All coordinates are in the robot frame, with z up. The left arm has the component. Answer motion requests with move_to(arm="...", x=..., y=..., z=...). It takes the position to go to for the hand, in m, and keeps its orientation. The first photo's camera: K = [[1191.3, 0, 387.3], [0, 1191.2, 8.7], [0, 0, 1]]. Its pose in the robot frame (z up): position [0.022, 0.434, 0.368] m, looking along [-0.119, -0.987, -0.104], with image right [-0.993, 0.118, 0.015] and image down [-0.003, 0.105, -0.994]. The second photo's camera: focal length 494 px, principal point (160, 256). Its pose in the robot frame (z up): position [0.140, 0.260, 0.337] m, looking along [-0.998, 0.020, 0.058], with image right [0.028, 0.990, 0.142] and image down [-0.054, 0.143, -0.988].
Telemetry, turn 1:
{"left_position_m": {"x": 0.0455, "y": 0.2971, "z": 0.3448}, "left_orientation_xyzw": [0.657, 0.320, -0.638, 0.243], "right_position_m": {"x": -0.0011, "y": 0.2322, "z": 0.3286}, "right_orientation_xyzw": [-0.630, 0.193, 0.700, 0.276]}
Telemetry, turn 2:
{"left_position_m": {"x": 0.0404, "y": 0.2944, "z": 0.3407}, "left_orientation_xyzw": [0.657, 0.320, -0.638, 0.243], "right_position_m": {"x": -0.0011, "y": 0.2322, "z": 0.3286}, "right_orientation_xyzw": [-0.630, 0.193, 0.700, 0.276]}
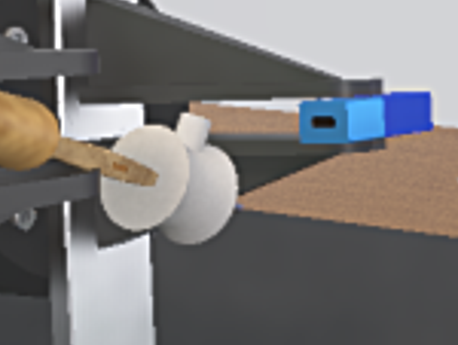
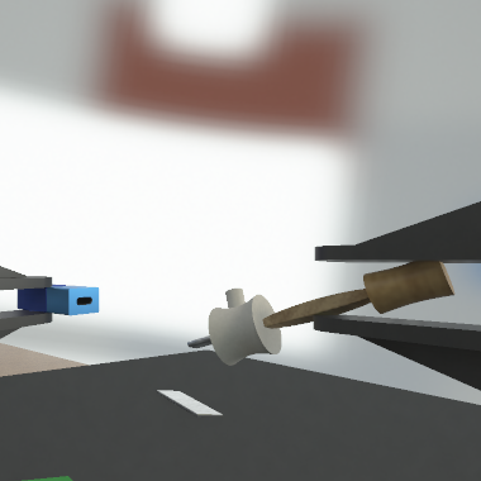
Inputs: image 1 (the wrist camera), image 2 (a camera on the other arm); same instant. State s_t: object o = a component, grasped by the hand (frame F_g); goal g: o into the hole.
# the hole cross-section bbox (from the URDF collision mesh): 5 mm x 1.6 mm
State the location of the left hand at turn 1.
{"x": 0.0455, "y": 0.2971, "z": 0.3448}
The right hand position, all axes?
{"x": -0.0011, "y": 0.2322, "z": 0.3286}
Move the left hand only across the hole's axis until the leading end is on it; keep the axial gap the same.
move_to(arm="left", x=0.0464, y=0.2880, z=0.3486)
